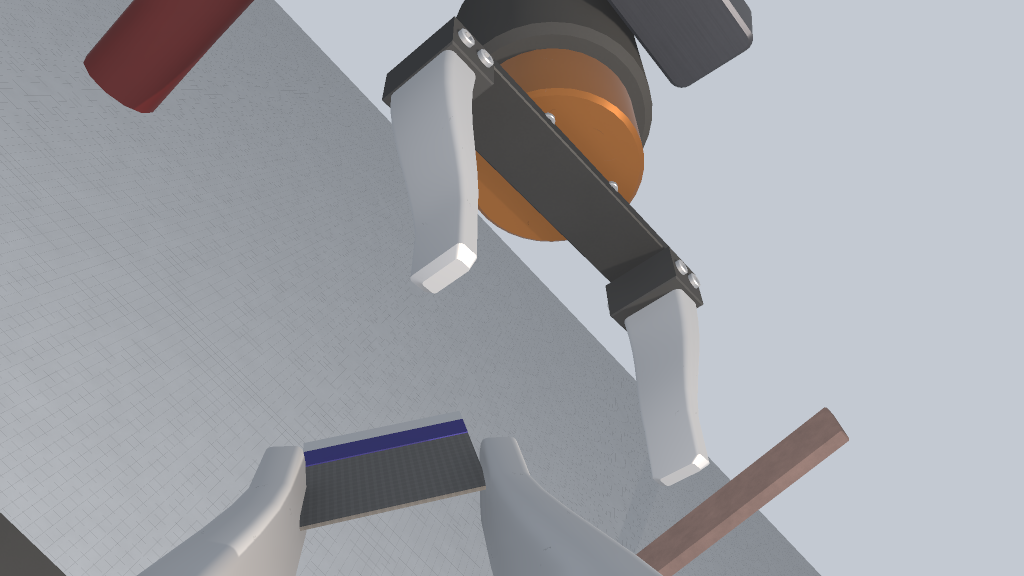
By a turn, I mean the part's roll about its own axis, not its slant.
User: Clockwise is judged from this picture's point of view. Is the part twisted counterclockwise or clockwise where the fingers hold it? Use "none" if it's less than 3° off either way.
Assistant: counterclockwise
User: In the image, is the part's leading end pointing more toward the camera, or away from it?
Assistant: away
